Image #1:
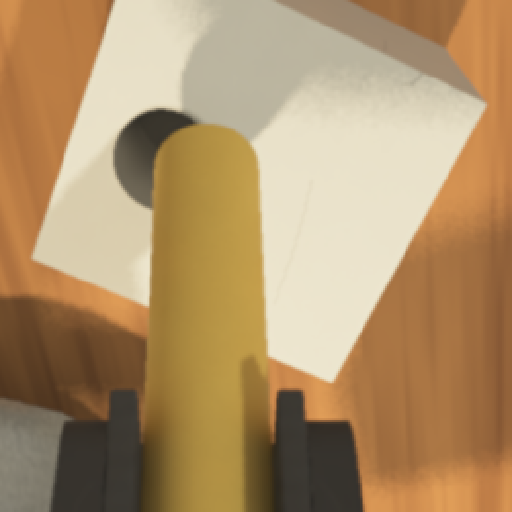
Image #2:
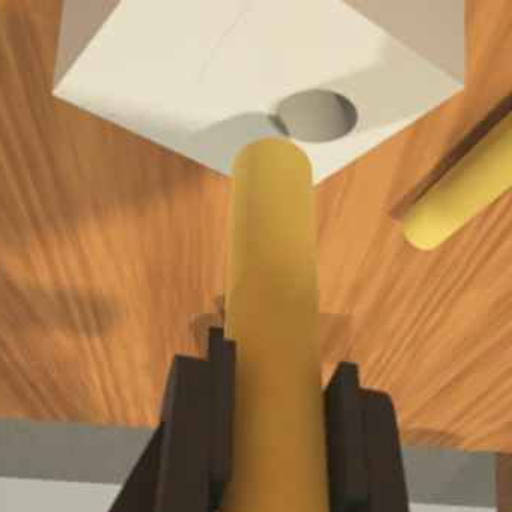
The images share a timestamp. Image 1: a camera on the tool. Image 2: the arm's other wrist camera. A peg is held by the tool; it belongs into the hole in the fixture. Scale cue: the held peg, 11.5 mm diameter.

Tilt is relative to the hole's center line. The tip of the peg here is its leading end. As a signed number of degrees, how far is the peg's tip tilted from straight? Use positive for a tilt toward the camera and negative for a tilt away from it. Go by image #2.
-21°
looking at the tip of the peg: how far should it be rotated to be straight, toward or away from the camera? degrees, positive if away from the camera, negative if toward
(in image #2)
-21°
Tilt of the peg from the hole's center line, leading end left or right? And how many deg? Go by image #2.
3° left
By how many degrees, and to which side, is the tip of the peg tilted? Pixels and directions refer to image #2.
3° to the left
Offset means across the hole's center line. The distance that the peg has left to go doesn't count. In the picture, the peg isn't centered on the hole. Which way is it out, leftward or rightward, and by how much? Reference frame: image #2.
Leftward, 6 mm
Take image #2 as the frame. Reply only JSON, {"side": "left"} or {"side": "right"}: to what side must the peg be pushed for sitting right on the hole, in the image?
{"side": "right"}
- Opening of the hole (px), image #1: (163, 161)
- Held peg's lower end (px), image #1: (207, 169)
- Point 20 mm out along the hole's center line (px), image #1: (146, 217)
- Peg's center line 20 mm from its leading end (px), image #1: (207, 298)
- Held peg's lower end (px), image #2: (272, 174)
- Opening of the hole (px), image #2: (316, 117)
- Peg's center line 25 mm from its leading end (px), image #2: (272, 301)
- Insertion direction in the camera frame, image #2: [0.05, -0.97, 0.22]
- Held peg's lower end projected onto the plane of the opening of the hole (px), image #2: (275, 117)
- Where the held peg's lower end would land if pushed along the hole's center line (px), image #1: (211, 146)
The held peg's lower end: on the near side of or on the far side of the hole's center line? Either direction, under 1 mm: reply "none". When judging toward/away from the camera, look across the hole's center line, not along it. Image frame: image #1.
Near side
